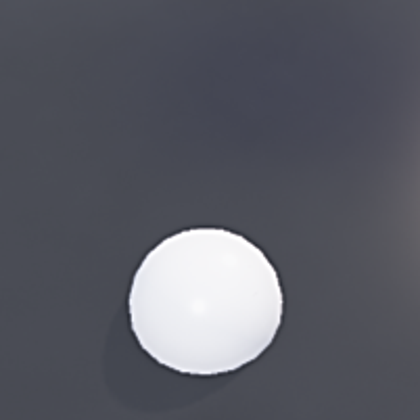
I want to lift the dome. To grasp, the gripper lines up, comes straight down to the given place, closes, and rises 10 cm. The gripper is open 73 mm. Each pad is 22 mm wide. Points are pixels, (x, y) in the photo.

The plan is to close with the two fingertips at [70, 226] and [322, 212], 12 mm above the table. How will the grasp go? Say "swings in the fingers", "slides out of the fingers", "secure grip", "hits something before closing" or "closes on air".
slides out of the fingers
